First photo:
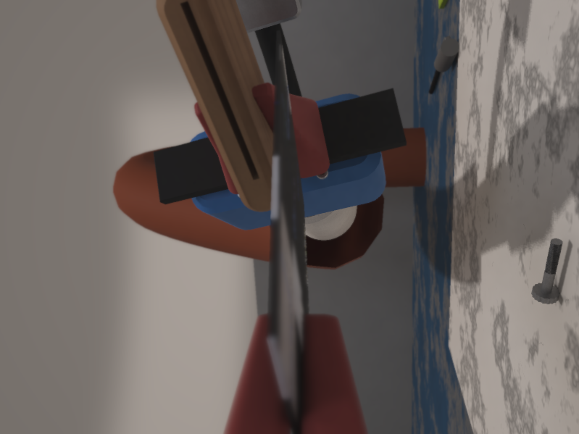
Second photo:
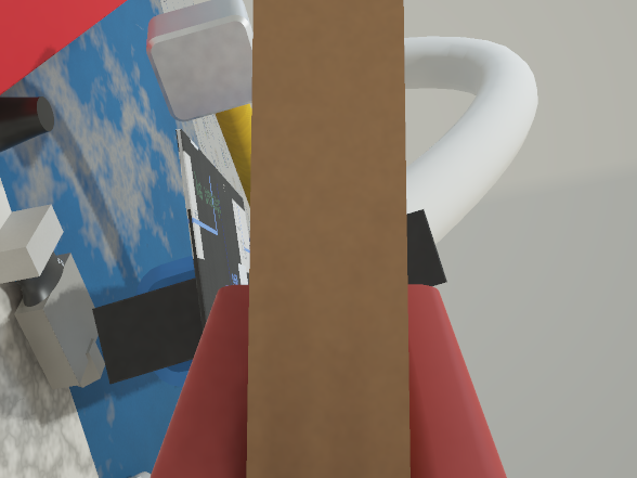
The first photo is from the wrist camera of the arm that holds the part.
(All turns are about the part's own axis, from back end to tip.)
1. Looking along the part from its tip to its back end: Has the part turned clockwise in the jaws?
Yes
